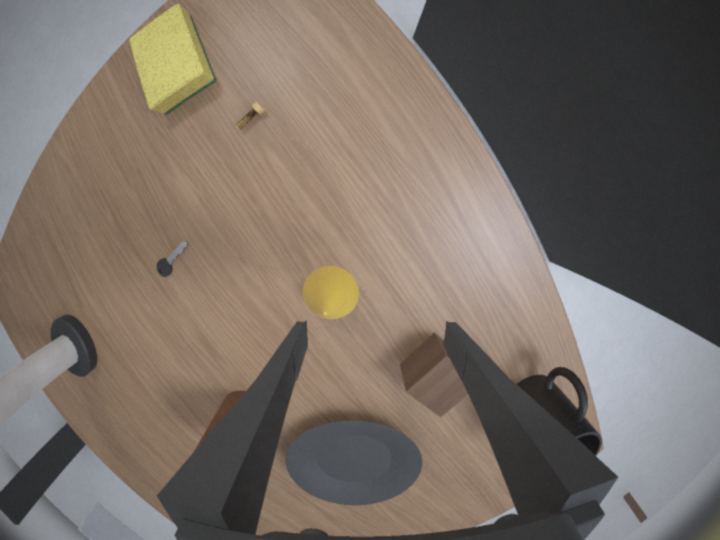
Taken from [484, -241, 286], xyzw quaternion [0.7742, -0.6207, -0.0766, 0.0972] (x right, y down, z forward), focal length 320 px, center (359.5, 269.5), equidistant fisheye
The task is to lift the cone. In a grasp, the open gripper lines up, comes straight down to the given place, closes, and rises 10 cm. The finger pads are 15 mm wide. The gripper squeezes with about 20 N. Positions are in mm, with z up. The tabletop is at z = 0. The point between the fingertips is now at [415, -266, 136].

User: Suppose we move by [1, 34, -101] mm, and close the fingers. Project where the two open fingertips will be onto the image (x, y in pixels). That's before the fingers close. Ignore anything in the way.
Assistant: [285, 269] and [373, 270]

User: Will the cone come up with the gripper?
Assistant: No
